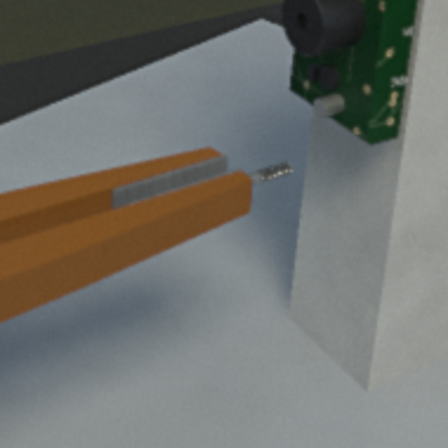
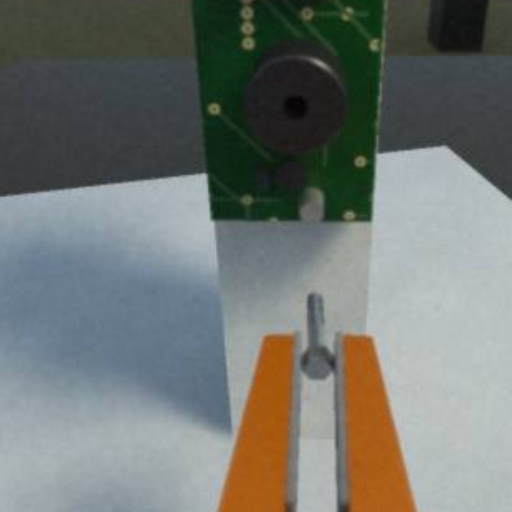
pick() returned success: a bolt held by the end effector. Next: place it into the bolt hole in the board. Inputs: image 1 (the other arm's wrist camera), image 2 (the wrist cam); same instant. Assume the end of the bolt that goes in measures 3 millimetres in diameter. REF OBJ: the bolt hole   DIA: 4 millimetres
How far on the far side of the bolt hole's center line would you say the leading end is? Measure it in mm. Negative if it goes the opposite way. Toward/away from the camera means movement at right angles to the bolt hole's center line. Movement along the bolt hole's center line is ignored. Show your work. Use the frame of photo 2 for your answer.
Photo 2: leading end at (314, 298), bolt hole at (295, 107)
Photo 1: leading end at (288, 167), bolt hole at (301, 21)
Let g be the gap along the axis, d the offset away from photo 2's camera, and s the offset to the right in photo 2
s ≈ 4.6 mm
In photo 2 it looks 33.2 mm out along the axis: 0.34 g + 0.94 d - 0.07 s = 33.2
In photo 1 it looks 9.5 mm out along the axis: 0.81 g + 0.3 d - 0.51 s = 9.5
Solving: g = 1.6 mm, d = 35.1 mm
Answer: 35.1
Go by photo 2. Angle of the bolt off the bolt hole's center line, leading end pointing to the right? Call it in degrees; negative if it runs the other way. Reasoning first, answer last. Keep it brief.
Leading end at (314, 298)
10 mm back along its center line: (316, 334)
If it were straight, that would be at (314, 334)
The difference has a component of 2.1 px to the right
At about 5.99 px/mm, that's 2.1 / 5.99 = 0.4 mm
Its tail end leans asin(0.4 / 10) = 2° that way, so its leading end points to the left
Answer: -2
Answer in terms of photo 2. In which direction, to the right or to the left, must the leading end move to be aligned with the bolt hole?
left
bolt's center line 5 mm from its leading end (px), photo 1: (271, 172)
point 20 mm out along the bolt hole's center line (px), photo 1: (228, 35)
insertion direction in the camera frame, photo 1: [0.82, -0.12, 0.55]
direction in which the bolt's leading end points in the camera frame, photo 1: [0.80, -0.13, 0.58]
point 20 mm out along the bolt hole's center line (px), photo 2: (289, 161)
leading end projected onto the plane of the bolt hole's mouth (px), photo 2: (314, 292)
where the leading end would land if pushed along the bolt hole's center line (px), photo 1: (295, 165)
